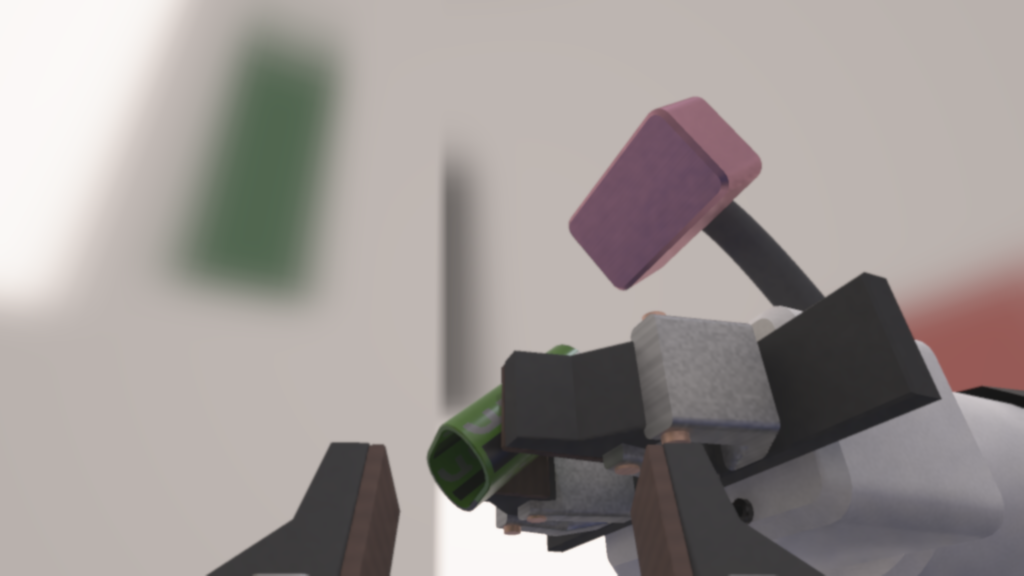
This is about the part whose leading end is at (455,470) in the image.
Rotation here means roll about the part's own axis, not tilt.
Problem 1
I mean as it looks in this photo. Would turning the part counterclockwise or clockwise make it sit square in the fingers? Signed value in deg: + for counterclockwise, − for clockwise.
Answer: -7
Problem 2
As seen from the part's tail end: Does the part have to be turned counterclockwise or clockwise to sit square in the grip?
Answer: counterclockwise
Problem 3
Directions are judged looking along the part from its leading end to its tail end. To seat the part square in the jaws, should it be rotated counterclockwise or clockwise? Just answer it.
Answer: clockwise
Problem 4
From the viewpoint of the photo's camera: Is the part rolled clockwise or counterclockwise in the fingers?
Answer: counterclockwise
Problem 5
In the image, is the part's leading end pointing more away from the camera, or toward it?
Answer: toward
